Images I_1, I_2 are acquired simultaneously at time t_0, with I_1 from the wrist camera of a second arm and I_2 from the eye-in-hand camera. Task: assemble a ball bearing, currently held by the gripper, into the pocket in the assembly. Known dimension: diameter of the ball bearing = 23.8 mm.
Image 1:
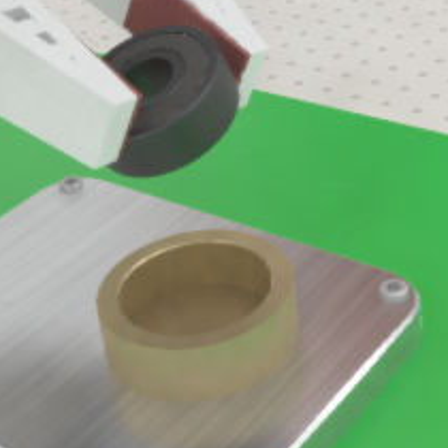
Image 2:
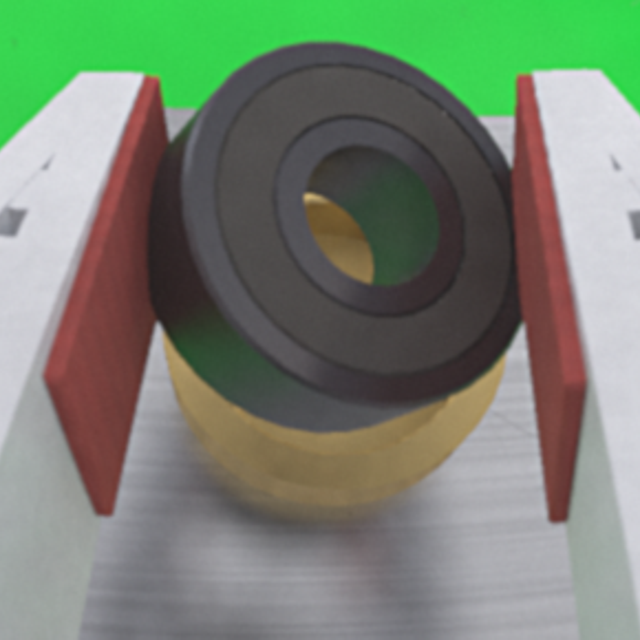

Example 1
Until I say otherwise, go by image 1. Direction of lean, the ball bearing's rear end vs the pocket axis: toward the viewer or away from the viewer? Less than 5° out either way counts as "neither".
toward
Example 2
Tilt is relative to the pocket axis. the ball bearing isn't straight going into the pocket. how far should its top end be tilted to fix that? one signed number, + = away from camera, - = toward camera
+15°
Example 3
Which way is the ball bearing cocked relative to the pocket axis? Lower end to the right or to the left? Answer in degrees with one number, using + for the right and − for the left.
+17
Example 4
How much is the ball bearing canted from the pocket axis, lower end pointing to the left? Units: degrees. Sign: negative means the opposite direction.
-17
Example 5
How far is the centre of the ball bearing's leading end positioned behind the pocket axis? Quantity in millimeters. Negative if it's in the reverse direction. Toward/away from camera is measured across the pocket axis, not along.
+5.8
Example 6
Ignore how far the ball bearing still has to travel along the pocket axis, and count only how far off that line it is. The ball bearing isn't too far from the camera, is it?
Yes, it is.
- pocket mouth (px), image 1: [194, 284]
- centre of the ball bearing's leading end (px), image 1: [167, 117]
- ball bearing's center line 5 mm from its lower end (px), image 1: [154, 95]
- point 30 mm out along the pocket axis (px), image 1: [168, 115]
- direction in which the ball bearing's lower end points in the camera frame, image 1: [0.34, 0.74, 0.58]
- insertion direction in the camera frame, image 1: [0.10, 0.93, 0.35]
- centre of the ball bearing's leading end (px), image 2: [311, 257]
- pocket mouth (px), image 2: [336, 321]
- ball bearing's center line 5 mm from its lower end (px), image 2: [346, 232]
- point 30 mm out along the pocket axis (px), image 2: [374, 180]
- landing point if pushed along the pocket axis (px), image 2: [293, 366]
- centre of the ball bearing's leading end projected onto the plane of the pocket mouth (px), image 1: [190, 264]
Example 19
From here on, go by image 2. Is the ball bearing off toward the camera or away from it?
toward
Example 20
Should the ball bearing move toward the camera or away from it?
away
